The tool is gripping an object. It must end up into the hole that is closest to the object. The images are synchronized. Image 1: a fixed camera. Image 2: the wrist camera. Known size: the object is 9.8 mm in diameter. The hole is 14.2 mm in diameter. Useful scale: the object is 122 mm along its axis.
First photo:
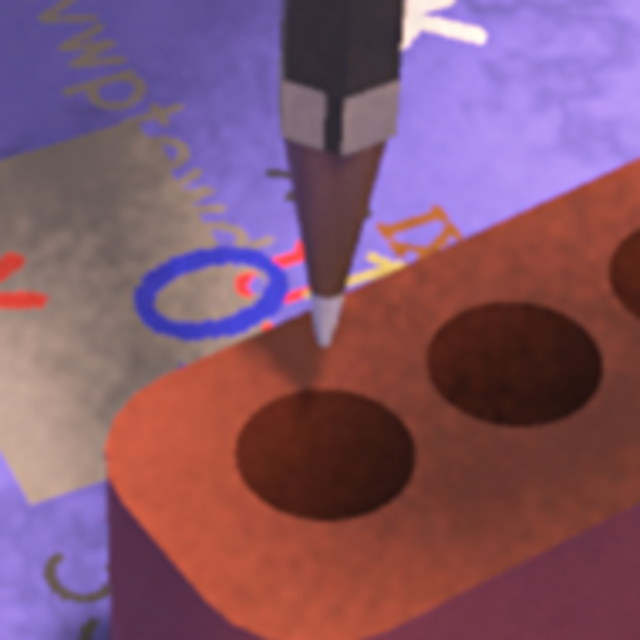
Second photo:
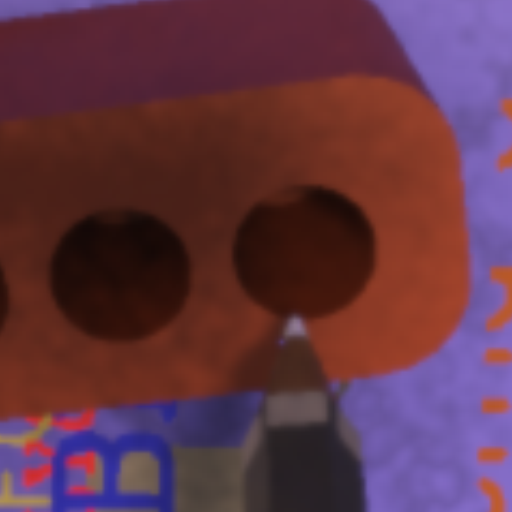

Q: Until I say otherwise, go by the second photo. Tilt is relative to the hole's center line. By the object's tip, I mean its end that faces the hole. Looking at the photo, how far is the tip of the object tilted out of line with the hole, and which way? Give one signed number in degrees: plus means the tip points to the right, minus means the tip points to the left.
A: 5°

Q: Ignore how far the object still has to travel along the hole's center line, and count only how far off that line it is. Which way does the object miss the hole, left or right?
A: left

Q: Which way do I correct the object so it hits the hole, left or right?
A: right

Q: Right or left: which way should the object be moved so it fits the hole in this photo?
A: right

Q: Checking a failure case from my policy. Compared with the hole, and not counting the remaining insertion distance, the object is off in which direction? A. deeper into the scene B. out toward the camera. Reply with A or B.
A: A

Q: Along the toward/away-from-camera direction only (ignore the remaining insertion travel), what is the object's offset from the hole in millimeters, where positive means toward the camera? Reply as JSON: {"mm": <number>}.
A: {"mm": -3.3}

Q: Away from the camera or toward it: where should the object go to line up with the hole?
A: Toward it

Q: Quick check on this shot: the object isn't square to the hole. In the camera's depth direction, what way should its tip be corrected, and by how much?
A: Away from the camera, 4°

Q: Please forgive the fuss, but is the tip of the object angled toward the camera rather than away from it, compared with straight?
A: Yes
